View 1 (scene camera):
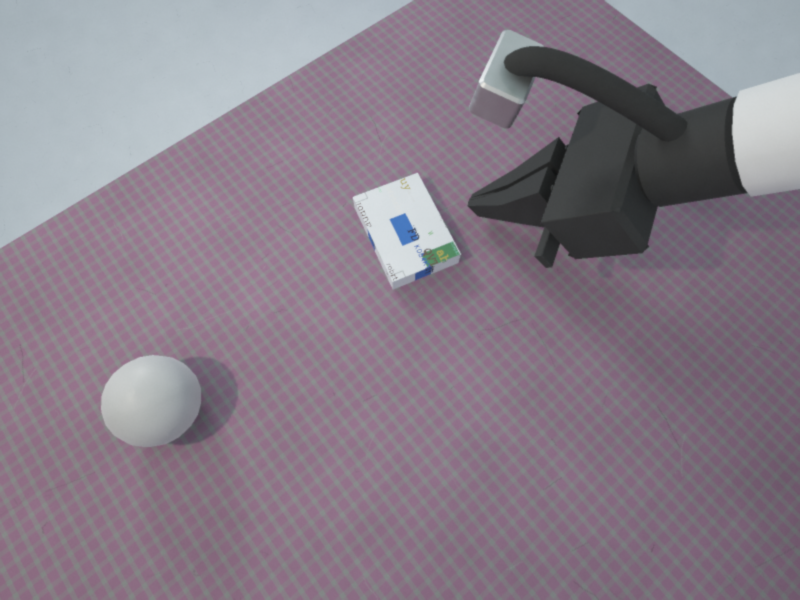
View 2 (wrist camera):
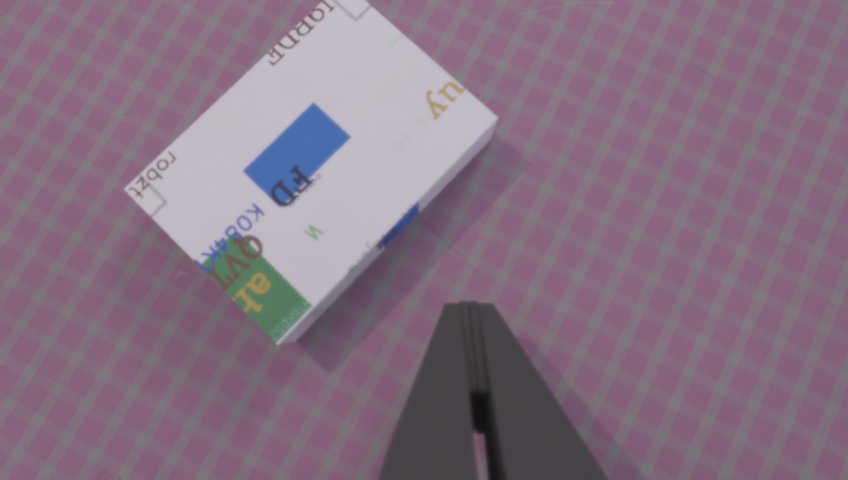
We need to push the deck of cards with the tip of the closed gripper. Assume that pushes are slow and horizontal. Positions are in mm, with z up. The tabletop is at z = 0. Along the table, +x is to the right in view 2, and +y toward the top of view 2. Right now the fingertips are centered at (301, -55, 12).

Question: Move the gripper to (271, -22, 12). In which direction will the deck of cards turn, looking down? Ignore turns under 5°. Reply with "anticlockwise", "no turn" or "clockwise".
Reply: no turn
